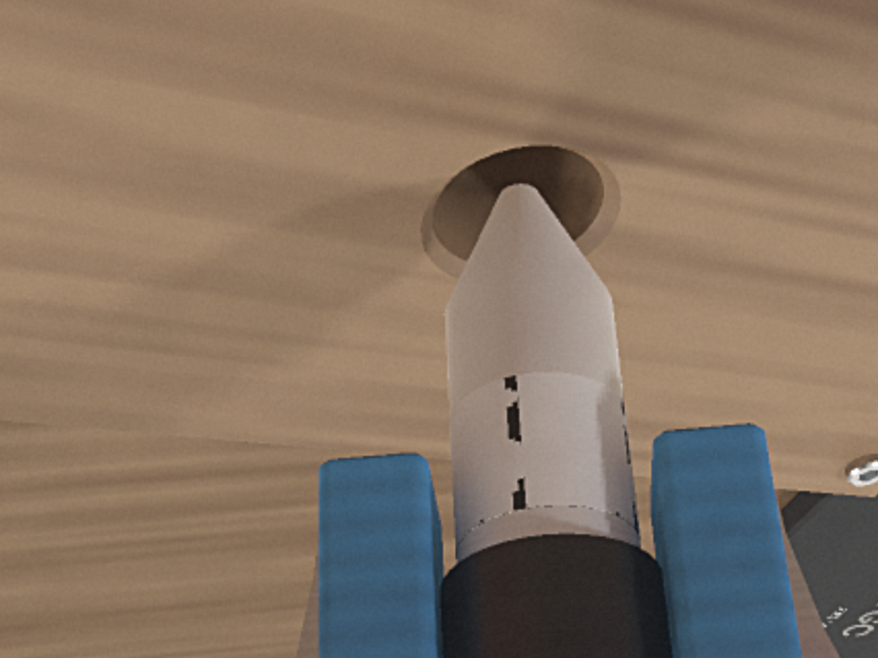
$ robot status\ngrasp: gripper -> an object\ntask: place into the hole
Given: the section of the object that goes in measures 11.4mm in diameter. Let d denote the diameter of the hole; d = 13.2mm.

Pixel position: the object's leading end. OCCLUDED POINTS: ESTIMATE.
[519, 197]
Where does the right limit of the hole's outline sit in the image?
[606, 195]
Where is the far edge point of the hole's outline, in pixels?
[535, 271]
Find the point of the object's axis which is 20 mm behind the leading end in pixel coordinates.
[538, 435]
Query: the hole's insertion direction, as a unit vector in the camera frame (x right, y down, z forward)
[-0.19, -0.86, 0.48]
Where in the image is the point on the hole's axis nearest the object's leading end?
[528, 246]
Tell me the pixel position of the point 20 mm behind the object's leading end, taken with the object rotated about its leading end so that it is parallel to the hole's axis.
[580, 429]
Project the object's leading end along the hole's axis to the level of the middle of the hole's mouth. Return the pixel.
[511, 170]
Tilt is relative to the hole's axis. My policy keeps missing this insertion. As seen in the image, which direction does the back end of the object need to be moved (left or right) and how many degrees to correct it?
Right, 8 degrees
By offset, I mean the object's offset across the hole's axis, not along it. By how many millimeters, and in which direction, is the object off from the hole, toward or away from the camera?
5.5 mm toward the camera
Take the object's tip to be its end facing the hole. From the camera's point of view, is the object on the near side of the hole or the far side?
The near side.
